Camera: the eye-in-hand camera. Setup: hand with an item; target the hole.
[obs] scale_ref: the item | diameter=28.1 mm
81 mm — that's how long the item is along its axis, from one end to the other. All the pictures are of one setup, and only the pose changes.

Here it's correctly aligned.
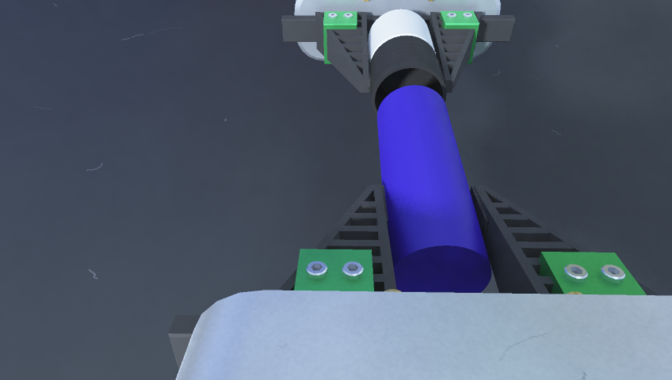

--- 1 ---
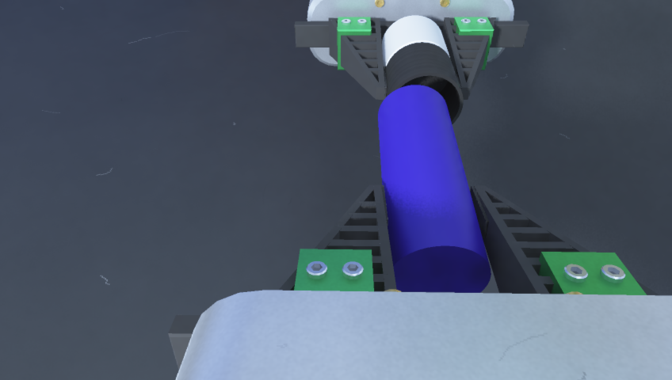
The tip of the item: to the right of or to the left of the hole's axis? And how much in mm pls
left, 5.9 mm

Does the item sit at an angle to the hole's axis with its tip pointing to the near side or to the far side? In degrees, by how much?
0°

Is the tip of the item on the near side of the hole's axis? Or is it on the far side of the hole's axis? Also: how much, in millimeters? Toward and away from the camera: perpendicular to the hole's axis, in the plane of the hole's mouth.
near side, 4.0 mm

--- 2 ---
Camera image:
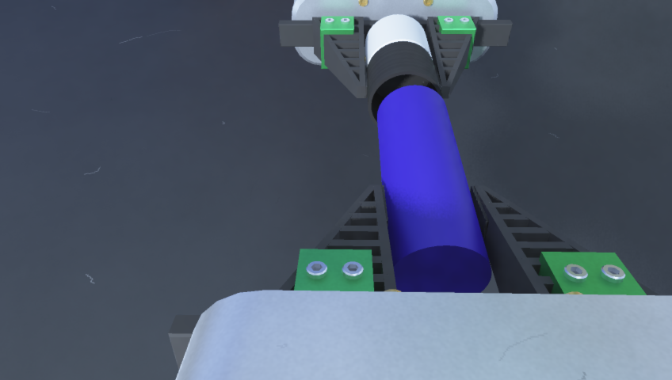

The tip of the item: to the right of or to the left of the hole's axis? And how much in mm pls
right, 1.9 mm

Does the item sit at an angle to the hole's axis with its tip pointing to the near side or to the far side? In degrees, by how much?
0°

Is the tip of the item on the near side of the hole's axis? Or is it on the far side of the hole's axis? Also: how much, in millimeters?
near side, 1.5 mm

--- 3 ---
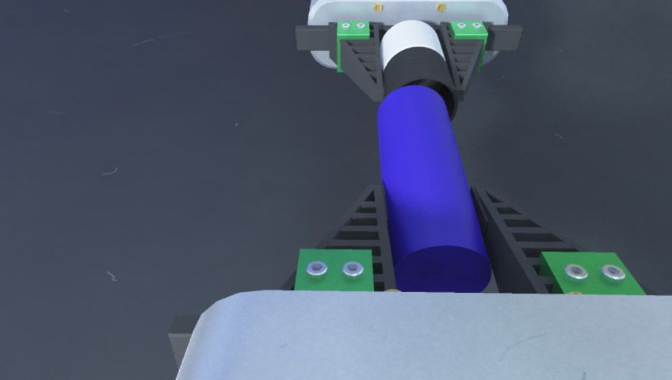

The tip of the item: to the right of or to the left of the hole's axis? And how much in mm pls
left, 4.6 mm

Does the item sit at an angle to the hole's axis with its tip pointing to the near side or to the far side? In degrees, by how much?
0°

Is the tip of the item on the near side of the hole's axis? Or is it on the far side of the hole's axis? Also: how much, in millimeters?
near side, 8.6 mm
